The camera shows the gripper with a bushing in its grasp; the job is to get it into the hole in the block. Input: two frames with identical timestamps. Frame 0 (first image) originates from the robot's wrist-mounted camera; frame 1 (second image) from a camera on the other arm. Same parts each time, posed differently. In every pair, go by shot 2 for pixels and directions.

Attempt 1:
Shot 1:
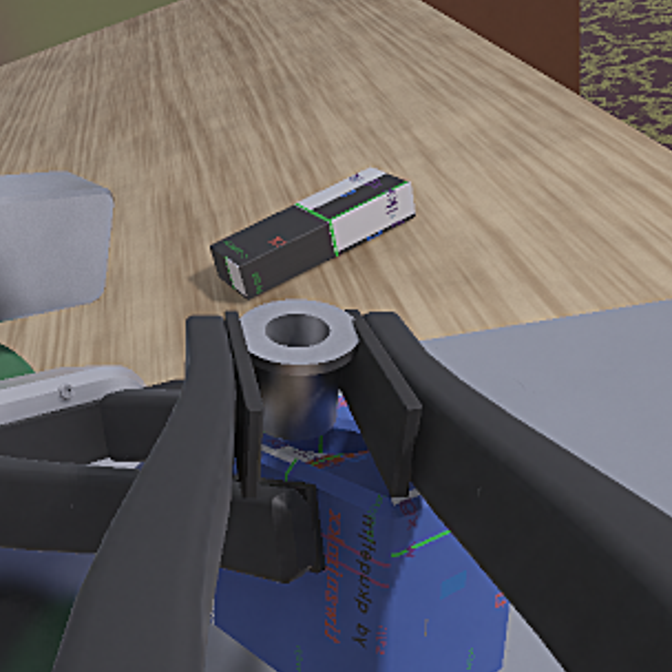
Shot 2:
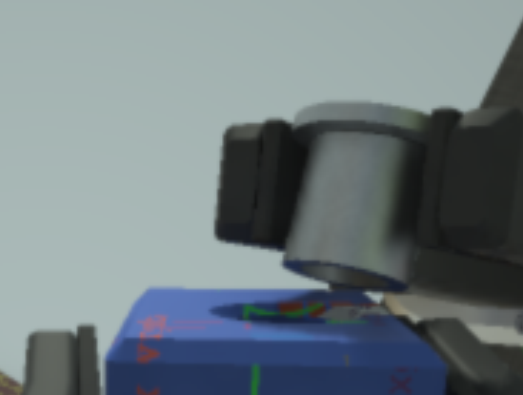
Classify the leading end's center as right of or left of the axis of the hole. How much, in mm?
right, 6 mm

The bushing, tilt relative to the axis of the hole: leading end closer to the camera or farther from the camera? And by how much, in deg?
closer, 15°

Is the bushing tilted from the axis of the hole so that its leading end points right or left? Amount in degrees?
left, 10°

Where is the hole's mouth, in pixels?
(285, 312)

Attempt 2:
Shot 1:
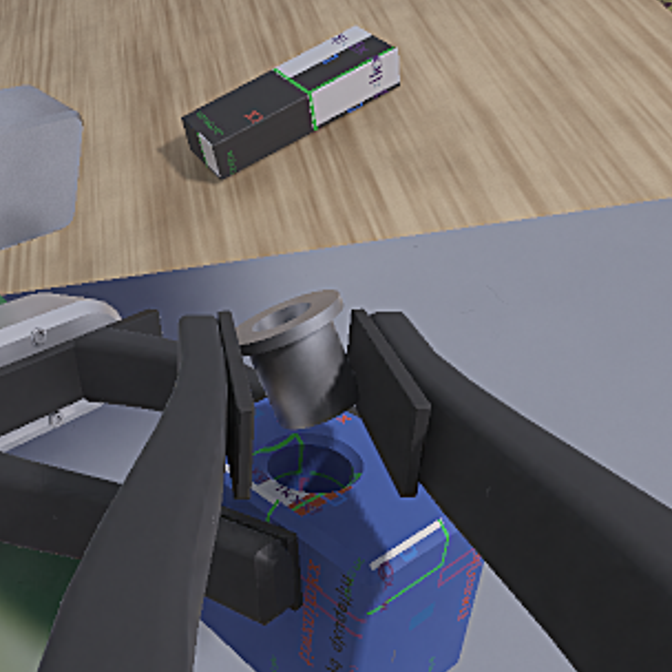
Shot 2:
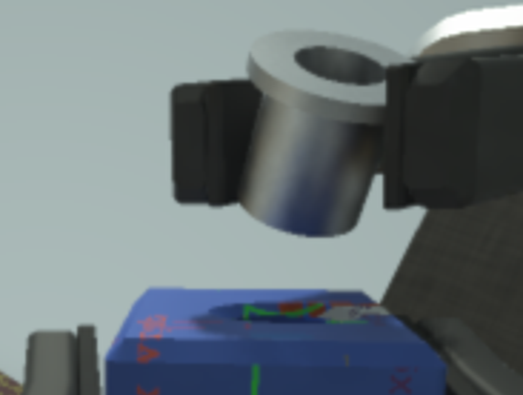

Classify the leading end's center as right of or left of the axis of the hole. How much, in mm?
right, 1 mm

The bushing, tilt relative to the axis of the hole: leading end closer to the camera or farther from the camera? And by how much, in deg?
farther, 25°

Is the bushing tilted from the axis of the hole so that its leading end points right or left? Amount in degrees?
left, 13°

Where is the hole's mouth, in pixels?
(285, 312)

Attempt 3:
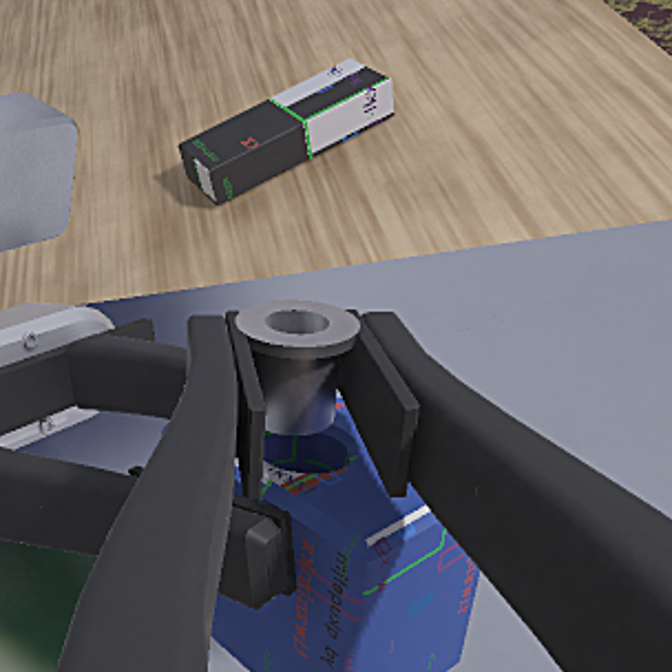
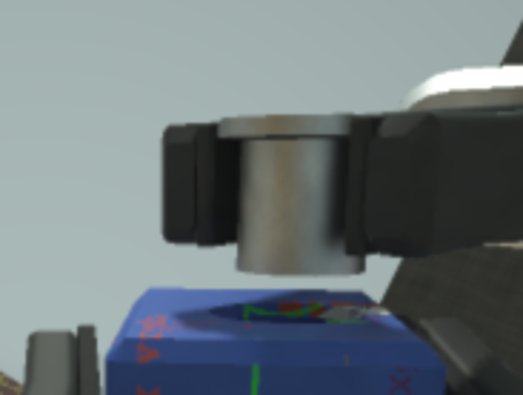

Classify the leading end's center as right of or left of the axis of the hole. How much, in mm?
right, 1 mm

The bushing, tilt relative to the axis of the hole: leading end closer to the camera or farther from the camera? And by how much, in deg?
0°

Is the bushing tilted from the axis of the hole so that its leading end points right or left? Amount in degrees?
0°

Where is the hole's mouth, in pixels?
(285, 312)

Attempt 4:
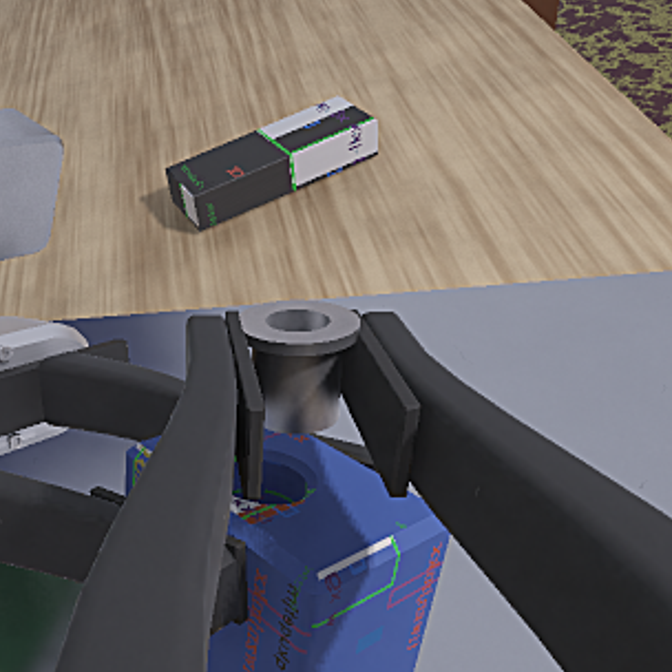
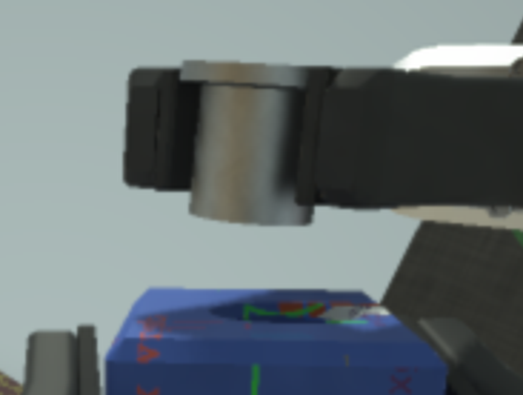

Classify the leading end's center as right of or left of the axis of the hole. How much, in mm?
left, 5 mm

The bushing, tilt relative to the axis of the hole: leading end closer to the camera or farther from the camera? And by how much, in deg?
farther, 3°

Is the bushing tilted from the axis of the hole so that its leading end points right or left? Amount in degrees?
left, 5°

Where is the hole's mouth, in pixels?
(285, 312)

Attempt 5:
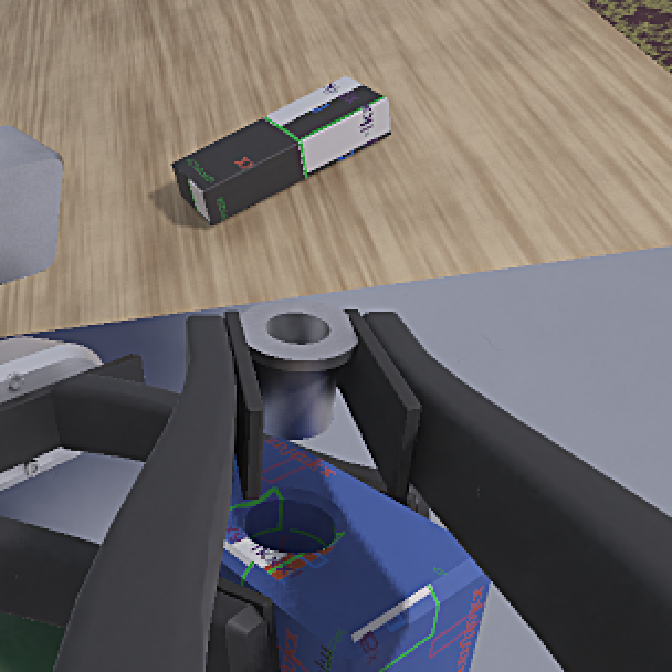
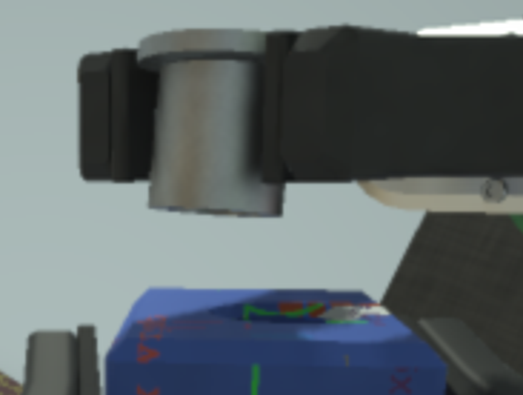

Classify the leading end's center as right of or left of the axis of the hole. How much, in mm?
left, 8 mm

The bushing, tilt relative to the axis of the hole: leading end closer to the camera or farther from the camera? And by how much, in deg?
closer, 5°

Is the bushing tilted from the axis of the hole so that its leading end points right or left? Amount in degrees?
left, 4°

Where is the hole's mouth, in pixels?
(285, 312)

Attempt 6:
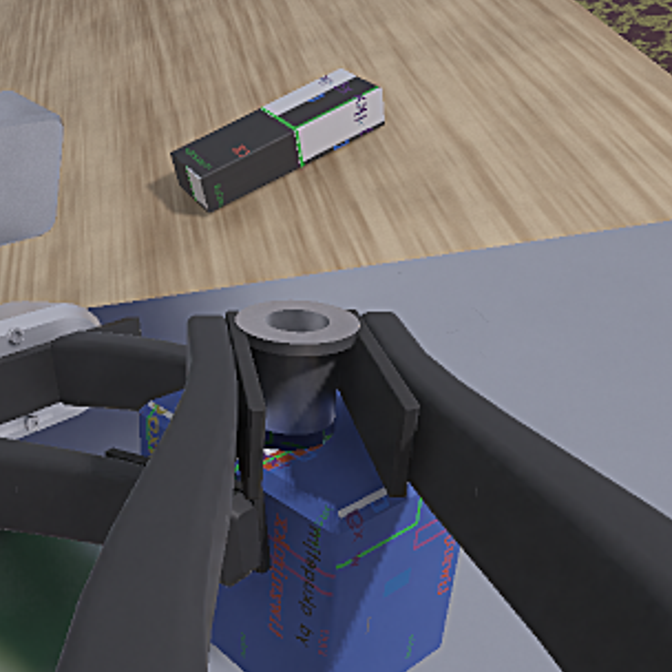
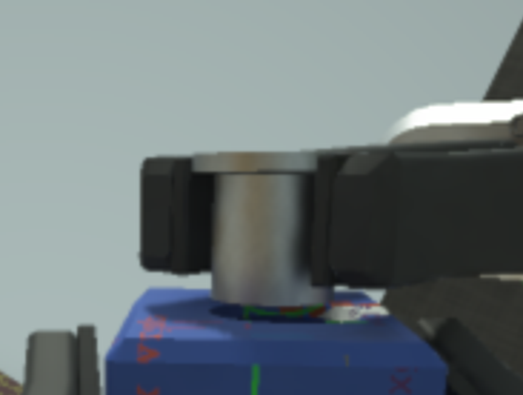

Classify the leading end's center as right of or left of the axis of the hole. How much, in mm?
left, 2 mm

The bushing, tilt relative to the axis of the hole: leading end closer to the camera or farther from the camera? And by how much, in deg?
0°

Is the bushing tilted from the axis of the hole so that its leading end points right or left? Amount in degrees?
0°

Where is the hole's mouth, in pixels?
(285, 312)
